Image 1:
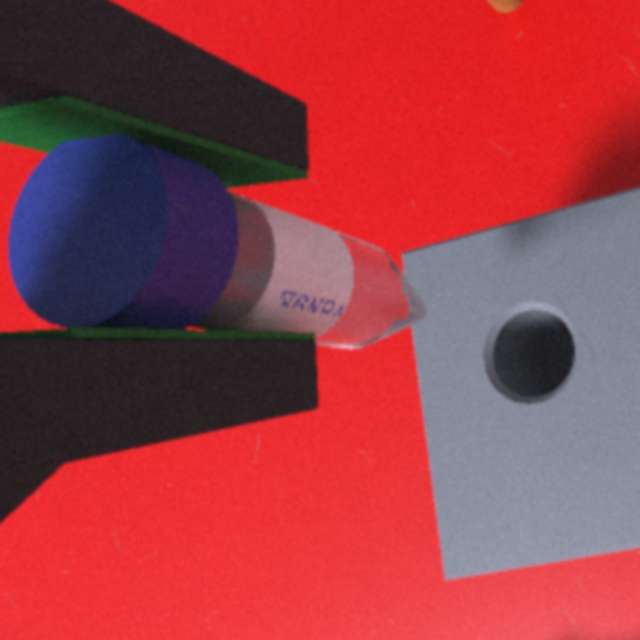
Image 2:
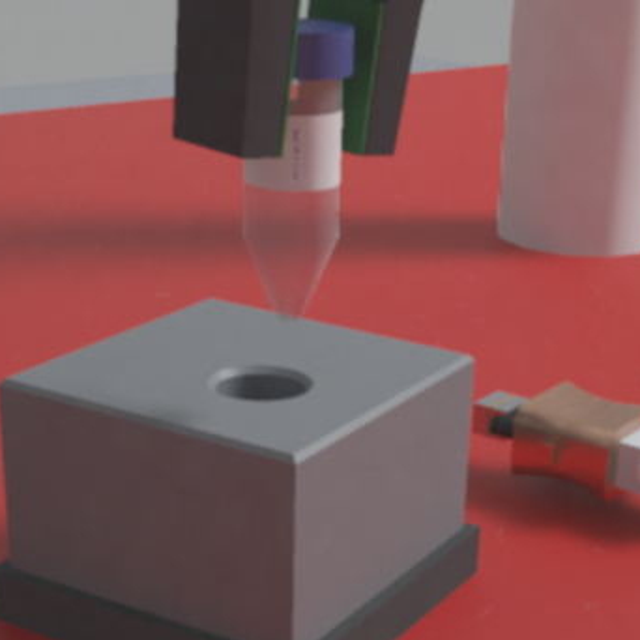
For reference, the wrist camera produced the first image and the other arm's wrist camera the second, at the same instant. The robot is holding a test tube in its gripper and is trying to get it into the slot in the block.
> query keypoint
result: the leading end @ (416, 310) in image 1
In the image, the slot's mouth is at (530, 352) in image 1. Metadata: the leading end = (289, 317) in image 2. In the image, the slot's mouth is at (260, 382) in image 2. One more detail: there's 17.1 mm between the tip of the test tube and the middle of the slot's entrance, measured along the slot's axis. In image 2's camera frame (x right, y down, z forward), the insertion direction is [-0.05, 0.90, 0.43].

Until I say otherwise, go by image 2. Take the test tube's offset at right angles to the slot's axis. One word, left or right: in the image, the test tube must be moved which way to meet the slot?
left
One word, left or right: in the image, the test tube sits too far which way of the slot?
right
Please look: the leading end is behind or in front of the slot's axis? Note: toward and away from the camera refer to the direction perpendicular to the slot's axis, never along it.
In front
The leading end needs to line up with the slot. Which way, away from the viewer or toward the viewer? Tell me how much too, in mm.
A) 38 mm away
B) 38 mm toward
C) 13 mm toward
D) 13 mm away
D
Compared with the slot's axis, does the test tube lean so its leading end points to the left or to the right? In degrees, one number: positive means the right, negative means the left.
0
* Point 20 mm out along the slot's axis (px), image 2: (261, 280)
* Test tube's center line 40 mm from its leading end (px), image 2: (293, 86)
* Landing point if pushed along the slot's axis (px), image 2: (288, 407)
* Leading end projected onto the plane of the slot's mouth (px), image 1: (471, 324)
